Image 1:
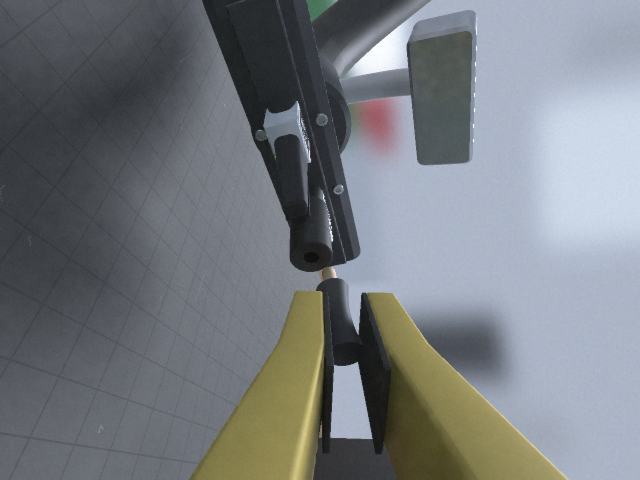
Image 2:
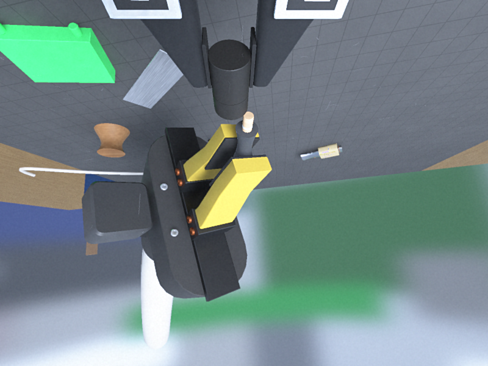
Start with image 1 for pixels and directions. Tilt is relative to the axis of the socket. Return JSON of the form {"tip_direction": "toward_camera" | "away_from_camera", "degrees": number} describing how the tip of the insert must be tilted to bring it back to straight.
{"tip_direction": "toward_camera", "degrees": 4}
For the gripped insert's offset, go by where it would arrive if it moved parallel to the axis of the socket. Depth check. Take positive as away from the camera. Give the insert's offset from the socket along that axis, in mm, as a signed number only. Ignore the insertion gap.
+6.0
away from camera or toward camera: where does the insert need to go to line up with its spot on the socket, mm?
toward camera, 6.0 mm
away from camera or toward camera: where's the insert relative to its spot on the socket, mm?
away from camera, 6.0 mm
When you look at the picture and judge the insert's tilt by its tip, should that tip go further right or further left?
The tip should go further right.
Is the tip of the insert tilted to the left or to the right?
The tip is tilted to the left.
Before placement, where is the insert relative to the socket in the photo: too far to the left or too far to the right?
It's too far to the right.
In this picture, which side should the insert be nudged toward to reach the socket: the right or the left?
It should be nudged toward the left.
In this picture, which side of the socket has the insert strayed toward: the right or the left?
It has strayed toward the right.
